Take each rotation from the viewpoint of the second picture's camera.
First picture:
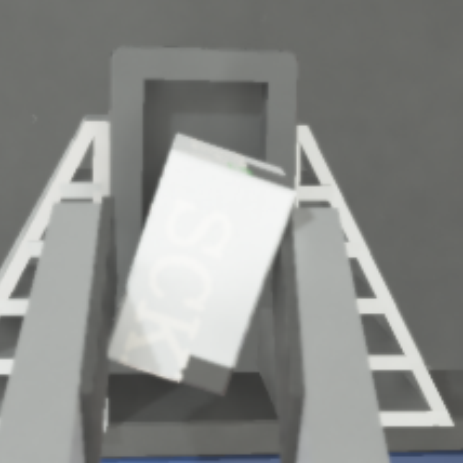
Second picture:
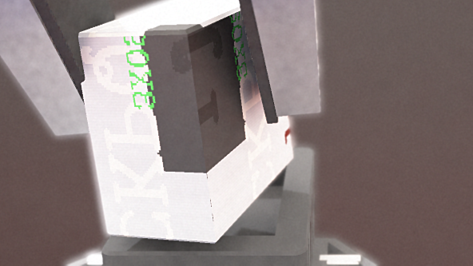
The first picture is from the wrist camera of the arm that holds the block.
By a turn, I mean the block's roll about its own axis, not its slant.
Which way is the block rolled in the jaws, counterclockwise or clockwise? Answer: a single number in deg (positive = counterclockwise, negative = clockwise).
-18

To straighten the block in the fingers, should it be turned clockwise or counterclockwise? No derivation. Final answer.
counterclockwise

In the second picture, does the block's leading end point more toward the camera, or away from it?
away
